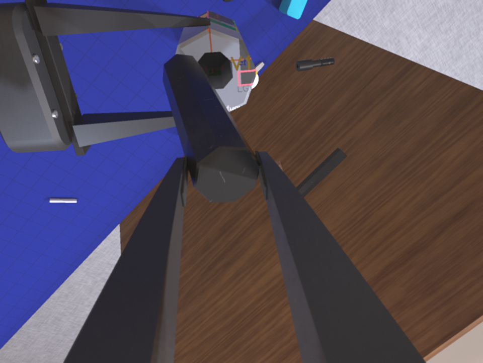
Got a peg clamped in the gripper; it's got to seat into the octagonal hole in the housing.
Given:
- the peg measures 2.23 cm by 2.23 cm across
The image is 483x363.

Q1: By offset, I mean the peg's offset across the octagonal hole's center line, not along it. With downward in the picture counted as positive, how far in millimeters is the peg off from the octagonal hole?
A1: -2 mm
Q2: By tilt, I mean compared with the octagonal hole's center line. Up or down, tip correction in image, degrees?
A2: Down 3.4°
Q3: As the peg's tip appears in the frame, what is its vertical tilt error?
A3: Tip tilted up
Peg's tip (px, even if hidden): (182, 74)
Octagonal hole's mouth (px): (214, 71)
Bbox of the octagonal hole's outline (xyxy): [195, 51, 232, 89]
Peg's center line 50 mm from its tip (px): (197, 108)
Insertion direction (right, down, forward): [-0.08, -0.52, 0.85]
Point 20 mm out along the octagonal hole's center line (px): (214, 80)
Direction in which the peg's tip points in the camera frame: [-0.27, -0.56, 0.79]
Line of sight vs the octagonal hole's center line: 14.5°
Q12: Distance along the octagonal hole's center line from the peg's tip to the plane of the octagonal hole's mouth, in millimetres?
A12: Hard to tell when looking along the axis: probably 0 to 21 mm. A side view would settle it.
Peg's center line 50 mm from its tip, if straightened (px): (176, 103)
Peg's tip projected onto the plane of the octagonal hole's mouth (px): (183, 68)
